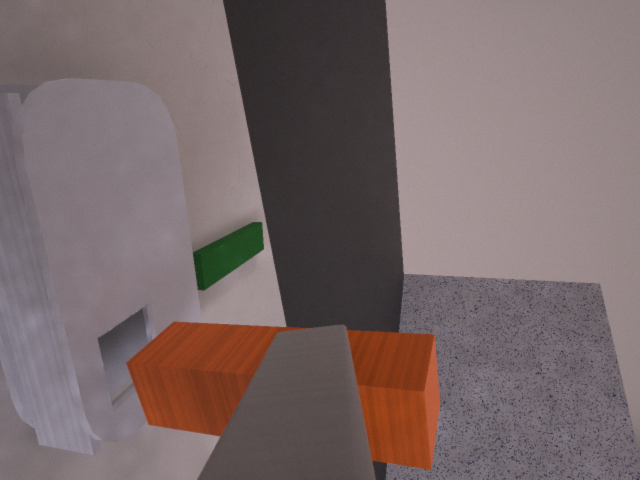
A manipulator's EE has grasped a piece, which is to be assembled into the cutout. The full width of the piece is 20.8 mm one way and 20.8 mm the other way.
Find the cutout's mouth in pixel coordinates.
[132, 353]
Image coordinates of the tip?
[161, 371]
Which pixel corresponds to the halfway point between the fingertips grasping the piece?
[321, 381]
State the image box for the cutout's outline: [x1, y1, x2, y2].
[100, 305, 159, 406]
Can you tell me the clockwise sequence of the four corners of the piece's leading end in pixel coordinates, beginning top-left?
[125, 362], [173, 321], [191, 377], [148, 424]
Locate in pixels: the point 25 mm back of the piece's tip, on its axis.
[235, 378]
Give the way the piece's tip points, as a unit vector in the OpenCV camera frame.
[-0.93, 0.02, 0.37]
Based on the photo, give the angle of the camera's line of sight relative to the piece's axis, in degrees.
51
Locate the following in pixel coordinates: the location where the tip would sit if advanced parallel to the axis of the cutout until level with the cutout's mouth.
[128, 366]
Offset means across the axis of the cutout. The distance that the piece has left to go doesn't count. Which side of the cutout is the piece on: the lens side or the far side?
the lens side
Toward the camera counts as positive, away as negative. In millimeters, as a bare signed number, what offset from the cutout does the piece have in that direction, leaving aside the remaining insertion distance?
0.8
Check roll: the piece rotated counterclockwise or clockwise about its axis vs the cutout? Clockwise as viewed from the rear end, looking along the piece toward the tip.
counterclockwise
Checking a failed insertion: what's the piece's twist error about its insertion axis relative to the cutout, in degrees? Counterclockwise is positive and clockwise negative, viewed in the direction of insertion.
5°
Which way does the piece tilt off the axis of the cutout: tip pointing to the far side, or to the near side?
far side
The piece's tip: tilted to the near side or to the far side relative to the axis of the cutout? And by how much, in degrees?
7° to the far side
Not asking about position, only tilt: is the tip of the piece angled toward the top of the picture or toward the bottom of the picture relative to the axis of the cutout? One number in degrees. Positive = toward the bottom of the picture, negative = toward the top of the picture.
1
